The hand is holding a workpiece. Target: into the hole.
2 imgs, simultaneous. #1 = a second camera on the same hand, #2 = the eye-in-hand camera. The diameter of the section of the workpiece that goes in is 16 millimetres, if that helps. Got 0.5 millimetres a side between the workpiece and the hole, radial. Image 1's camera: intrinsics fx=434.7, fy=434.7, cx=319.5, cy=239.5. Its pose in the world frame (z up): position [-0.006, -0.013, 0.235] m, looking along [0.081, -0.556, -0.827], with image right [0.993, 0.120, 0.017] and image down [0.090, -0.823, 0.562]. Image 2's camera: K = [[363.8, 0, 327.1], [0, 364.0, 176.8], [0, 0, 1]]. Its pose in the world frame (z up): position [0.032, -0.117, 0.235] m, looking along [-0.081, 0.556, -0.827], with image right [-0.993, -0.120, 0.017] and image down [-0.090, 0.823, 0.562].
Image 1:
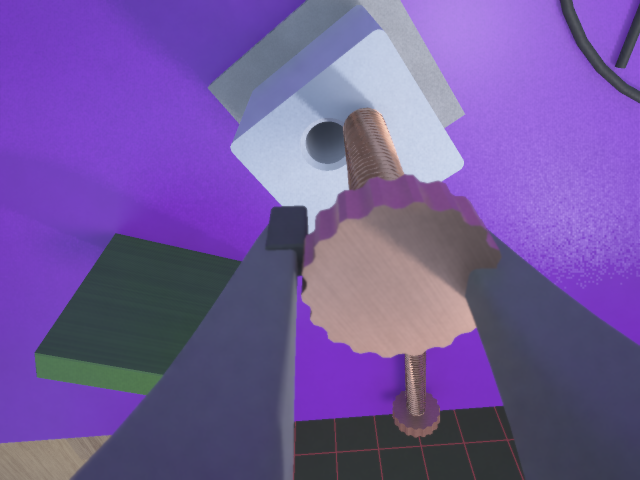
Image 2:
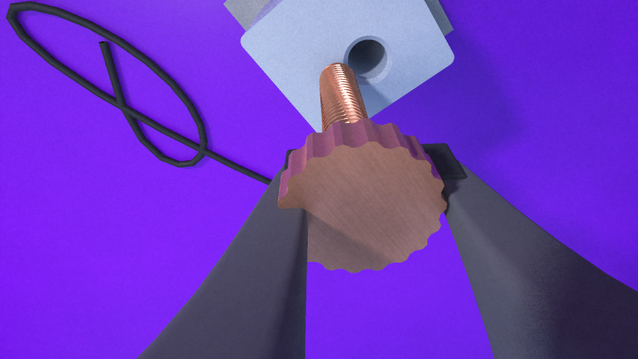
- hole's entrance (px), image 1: [328, 145]
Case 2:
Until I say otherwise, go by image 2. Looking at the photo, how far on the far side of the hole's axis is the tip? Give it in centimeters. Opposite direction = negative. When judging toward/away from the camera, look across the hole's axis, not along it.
0.36
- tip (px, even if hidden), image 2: [337, 80]
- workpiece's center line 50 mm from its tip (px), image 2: [347, 134]
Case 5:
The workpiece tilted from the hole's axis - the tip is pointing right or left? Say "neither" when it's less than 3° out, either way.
neither
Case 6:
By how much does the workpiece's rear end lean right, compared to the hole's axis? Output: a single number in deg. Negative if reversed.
1.3
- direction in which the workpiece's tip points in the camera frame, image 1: [0.01, -0.56, 0.83]
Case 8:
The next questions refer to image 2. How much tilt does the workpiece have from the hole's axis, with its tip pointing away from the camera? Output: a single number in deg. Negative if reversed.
-0.6
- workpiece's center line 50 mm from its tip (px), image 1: [378, 193]
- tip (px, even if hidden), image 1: [364, 128]
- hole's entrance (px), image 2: [367, 61]
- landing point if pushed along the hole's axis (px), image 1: [363, 126]
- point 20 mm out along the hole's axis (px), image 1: [329, 167]
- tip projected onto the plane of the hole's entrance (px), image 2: [337, 78]
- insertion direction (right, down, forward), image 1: [-0.02, -0.56, 0.83]
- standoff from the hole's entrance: 0.24 cm
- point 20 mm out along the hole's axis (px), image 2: [373, 77]
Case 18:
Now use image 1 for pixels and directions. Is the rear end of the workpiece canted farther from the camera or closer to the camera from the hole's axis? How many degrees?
closer, 0.5°
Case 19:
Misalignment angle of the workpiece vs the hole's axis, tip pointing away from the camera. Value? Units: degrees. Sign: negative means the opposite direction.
0.5
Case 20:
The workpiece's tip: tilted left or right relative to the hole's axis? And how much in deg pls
right, 1.3°
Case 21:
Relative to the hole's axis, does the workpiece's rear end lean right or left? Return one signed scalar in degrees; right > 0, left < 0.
-1.3
